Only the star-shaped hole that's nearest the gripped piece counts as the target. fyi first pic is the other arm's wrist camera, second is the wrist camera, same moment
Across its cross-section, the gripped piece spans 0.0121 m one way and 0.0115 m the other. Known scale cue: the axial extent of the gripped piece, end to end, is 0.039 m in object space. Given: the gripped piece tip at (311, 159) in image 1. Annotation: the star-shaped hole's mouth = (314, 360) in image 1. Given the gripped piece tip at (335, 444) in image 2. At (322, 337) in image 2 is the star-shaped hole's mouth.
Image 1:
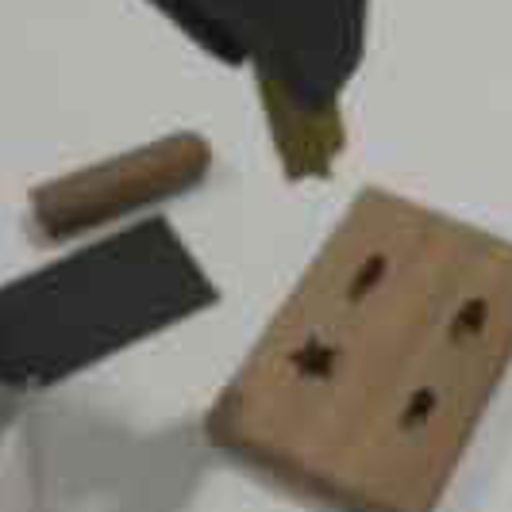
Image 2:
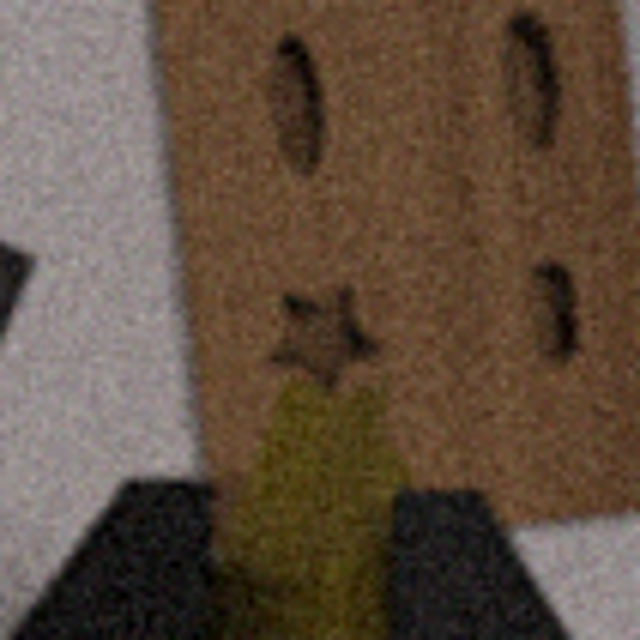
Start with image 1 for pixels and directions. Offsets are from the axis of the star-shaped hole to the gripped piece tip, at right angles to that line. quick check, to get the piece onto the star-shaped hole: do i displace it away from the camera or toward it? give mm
away from the camera, 1.2 mm
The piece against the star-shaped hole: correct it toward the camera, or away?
away
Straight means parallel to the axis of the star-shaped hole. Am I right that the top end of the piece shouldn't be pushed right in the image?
No
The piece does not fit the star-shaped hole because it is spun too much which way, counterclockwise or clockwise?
clockwise
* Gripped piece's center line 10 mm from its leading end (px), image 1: (301, 119)
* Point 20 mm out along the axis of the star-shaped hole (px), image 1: (312, 305)
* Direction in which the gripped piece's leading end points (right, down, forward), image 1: [0.16, 0.58, 0.80]
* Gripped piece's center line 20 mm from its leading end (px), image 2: (313, 532)
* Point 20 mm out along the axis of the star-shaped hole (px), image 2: (322, 361)
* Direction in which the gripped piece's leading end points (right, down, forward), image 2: [0.07, -0.18, 0.98]
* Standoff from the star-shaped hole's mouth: 6.36 cm
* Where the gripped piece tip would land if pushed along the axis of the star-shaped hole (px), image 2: (331, 345)
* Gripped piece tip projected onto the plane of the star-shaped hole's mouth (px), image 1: (315, 365)
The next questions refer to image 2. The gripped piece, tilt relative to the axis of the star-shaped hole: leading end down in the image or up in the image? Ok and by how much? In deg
7 deg up
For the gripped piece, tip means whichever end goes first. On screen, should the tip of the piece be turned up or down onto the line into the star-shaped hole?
down
